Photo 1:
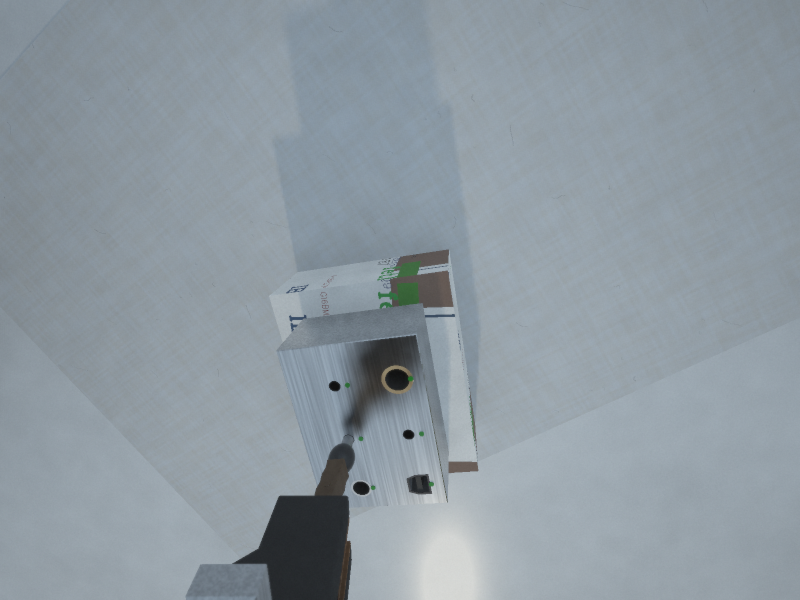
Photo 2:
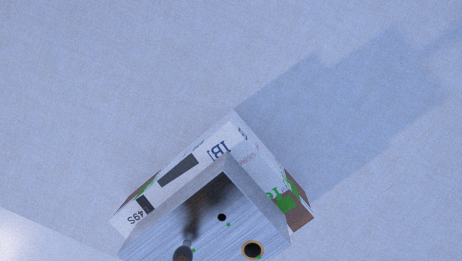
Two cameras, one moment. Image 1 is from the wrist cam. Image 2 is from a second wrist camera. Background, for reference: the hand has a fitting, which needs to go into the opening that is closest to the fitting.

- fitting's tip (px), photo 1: (348, 439)
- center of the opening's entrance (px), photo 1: (348, 439)
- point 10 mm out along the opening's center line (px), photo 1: (342, 456)
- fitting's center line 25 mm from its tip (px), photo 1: (332, 485)
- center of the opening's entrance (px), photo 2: (187, 243)
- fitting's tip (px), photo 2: (187, 243)
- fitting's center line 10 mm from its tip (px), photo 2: (183, 255)
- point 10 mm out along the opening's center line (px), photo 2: (183, 255)
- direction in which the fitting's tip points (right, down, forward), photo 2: [0.06, -0.25, 0.97]
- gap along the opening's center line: 0.2 mm
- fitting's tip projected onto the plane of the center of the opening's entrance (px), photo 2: (187, 243)
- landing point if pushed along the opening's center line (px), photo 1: (348, 439)
